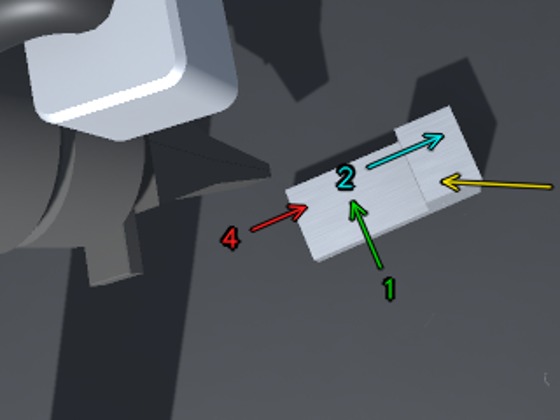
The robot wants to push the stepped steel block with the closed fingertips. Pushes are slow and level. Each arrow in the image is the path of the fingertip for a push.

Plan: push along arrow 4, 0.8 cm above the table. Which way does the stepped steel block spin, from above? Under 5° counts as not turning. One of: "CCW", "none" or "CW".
none
